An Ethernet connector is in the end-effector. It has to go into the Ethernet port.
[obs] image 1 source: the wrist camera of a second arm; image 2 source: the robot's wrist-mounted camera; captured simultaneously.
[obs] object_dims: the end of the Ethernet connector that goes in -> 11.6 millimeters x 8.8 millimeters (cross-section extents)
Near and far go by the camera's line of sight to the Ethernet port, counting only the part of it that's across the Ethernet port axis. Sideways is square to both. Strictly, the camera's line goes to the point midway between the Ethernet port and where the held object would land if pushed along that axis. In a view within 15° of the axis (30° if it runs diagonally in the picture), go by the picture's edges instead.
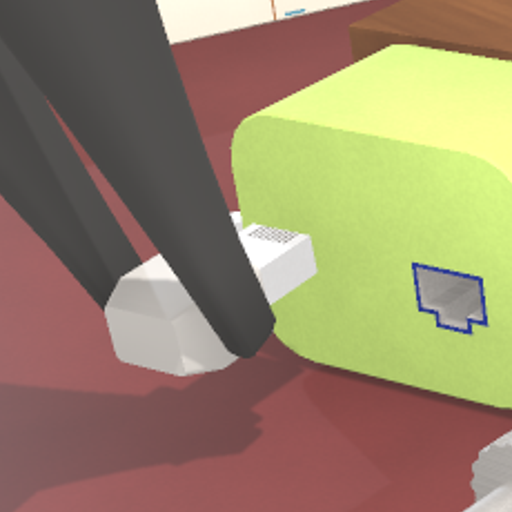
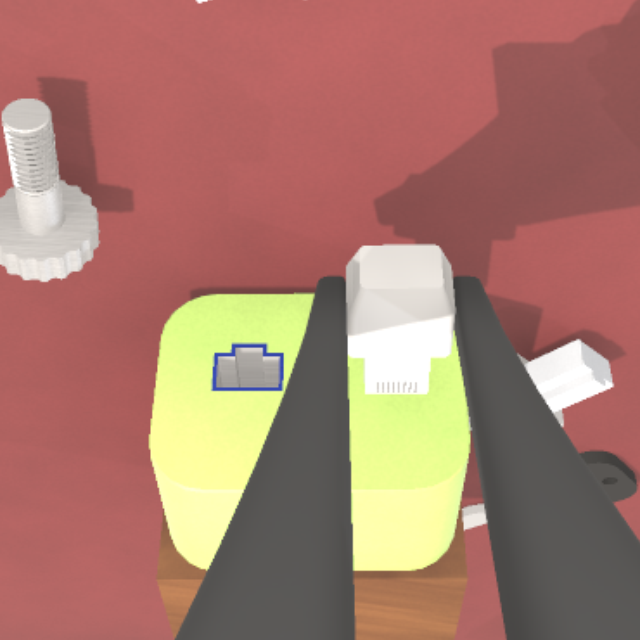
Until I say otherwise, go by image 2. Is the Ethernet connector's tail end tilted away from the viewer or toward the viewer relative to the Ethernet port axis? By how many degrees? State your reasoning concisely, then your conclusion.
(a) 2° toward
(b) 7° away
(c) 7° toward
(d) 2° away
Tip at [395, 379]
30 mm back along its center line: [400, 276]
If it were straight, that would be at [402, 282]
The difference has a component of 6.3 px away from the viewer
At about 4.76 px/mm, that's 6.3 / 4.76 = 1.3 mm
Its tail end leans asin(1.3 / 30) = 2° that way, so its tip points toward the viewer
So: d

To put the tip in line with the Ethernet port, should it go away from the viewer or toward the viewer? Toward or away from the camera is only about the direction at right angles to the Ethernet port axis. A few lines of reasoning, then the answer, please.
Image 2: tip at [395, 379], Ethernet port at [248, 371]
Image 1: tip at [286, 247], Ethernet port at [449, 294]
Let g be the gap along the axis, d the offset away from image 2's camera, and s the offset to the right in image 2
s ≈ 28.0 mm
In image 2 it looks -4.5 mm out along the axis: 0.55 g + 0.83 d - 0.1 s = -4.5
In image 1 it looks -20.6 mm across the axis (down is positive): 0.81 d - 0.58 s = -20.6
Solving: g = 5.0 mm, d = -5.4 mm
So: away

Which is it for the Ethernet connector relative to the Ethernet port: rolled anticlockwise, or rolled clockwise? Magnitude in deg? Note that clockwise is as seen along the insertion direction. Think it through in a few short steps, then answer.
Across its tip, its midline runs from [364, 379] to [426, 379]
Matched to the Ethernet port, that would run from [364, 379] to [426, 379]
So it's rolled about 0°
So: 0°
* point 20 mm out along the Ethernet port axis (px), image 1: [369, 348]
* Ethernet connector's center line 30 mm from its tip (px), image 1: [156, 333]
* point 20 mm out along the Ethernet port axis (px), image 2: [241, 311]
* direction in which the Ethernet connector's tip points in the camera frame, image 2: [0.02, 0.67, 0.75]
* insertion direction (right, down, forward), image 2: [0.00, 0.63, 0.77]
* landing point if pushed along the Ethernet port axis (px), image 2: [394, 392]
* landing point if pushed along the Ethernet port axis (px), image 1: [305, 235]

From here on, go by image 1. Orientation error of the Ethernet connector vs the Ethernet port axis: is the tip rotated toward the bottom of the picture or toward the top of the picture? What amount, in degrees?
up, 2°

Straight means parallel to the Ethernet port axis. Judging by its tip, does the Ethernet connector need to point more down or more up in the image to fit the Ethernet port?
down

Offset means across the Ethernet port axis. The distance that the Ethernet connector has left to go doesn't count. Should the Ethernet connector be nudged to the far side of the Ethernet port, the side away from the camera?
No

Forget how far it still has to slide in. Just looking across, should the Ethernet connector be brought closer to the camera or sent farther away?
closer
